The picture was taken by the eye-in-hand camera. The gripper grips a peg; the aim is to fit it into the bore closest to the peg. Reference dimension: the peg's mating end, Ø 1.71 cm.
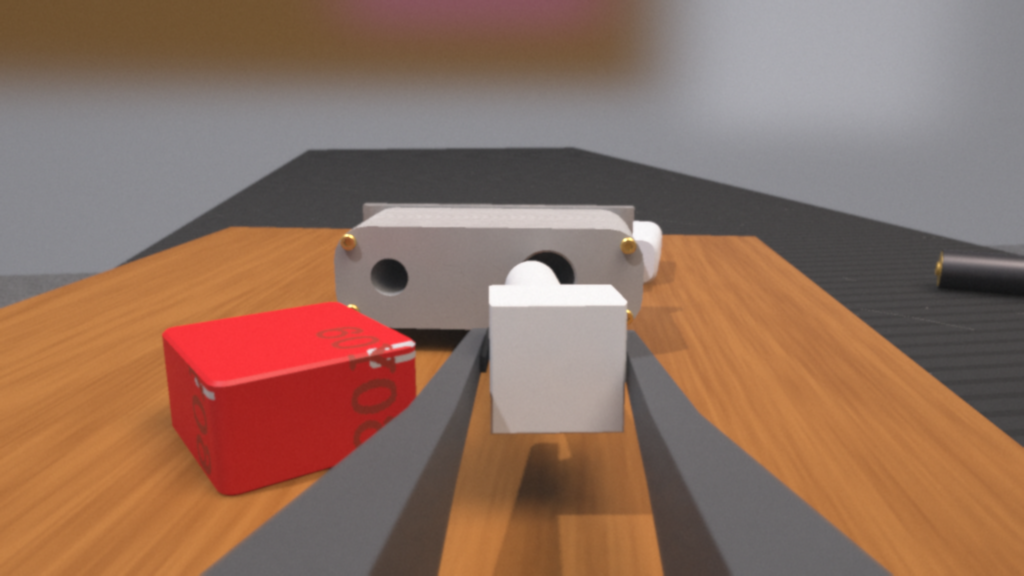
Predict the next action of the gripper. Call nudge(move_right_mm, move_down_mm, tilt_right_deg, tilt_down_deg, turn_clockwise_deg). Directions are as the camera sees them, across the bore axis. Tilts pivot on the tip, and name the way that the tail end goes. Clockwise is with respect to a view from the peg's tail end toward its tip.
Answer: nudge(5.1, -0.5, -5, 4, 0)
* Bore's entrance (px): (546, 279)
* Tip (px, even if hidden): (531, 286)
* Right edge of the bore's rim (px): (574, 280)
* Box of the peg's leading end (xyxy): [508, 264, 553, 308]
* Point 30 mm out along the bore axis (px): (545, 302)
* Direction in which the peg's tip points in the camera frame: [-0.02, -0.17, 0.99]
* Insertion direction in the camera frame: [0.07, -0.24, 0.97]
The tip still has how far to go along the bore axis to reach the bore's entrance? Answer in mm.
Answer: Hard to tell from nearly end-on: probably 3 to 29 mm. A side view would help.
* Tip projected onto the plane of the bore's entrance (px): (531, 280)
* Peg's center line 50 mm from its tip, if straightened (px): (525, 332)
